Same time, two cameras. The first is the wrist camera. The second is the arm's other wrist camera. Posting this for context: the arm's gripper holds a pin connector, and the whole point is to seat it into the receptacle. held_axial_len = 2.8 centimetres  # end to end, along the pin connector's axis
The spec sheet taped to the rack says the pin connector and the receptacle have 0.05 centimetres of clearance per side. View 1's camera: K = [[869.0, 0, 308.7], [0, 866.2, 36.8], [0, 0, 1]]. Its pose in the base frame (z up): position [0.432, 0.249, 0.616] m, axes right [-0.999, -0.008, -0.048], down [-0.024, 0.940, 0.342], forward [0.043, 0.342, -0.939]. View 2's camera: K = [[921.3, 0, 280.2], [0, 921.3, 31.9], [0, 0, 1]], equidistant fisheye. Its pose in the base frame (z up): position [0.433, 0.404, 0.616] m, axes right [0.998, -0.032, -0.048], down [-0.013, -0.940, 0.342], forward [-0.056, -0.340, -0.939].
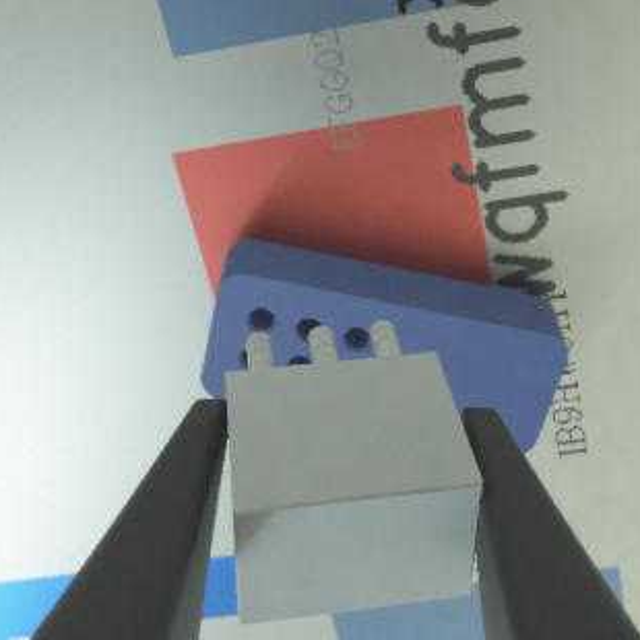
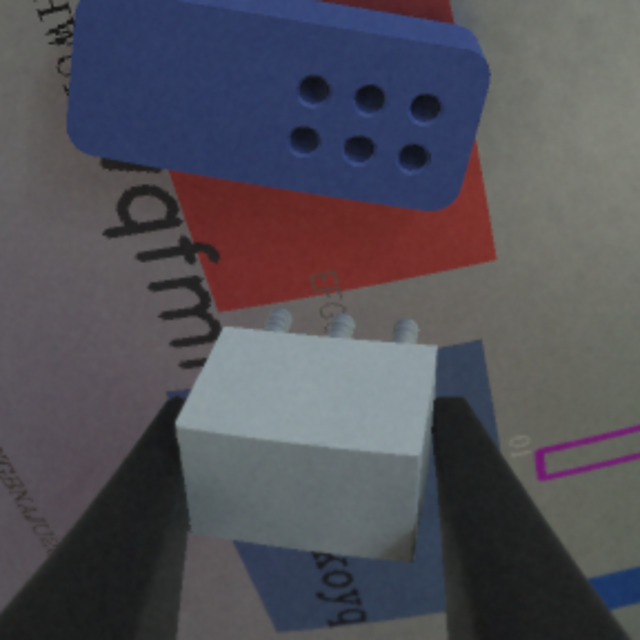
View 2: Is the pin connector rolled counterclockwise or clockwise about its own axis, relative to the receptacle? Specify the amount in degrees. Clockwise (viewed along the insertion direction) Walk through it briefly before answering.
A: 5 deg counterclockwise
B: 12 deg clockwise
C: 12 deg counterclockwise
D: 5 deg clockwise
Across its leading end, its midline runs from (273,342) to (413,354)
Matched to the receptacle, that would run from (274,331) to (411,366)
So it's rolled about 12° counterclockwise
=> C
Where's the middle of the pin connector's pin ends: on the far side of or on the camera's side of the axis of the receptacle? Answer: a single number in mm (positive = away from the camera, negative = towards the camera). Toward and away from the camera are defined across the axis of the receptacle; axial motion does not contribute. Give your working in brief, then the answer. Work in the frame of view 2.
View 2: leading end at (342,349), receptacle at (364,126)
View 1: leading end at (320,359), receptacle at (304,349)
Let g be the gap along the axis, d the offset away from view 2's camera, and s the offset to the right in view 2
s ≈ -4.1 mm
In view 2 it looks 28.4 mm out along the axis: 0.44 g + 0.9 d + 0.03 s = 28.4
In view 1 it looks 1.1 mm out along the axis: 0.64 g - 0.76 d + 0.08 s = 1.1
Solving: g = 25.2 mm, d = 19.4 mm
=> 19.4
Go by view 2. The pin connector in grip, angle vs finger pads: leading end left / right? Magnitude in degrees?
Right, 10 deg
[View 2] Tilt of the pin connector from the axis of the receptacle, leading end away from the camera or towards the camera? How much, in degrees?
Away, 4 deg
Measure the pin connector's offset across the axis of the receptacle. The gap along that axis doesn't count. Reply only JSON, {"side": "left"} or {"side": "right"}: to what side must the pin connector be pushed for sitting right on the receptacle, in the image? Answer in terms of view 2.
{"side": "right"}
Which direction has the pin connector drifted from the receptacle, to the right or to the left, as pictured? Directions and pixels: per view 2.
It has drifted to the left.
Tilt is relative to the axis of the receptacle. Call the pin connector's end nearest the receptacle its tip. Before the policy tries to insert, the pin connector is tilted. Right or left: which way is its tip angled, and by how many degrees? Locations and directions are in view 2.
Right, 10 degrees
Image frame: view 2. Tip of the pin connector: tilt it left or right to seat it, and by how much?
Left by 10°
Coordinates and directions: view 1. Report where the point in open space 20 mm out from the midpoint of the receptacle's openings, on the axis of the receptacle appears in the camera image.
(297,442)
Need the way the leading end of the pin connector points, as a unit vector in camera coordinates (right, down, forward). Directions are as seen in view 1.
[-0.13, -0.39, 0.91]
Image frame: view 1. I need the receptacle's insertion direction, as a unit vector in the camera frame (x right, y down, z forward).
[0.05, -0.34, 0.94]
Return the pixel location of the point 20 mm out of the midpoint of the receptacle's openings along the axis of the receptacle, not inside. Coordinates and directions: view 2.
(369,197)
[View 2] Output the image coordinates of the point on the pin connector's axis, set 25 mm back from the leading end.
(302,482)
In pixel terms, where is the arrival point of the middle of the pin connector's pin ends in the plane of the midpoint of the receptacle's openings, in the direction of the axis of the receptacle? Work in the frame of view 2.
(341,242)
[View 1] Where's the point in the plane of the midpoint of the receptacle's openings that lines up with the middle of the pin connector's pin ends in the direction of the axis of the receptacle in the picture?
(326,249)
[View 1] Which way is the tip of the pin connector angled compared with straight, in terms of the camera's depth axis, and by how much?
Toward the camera, 3°
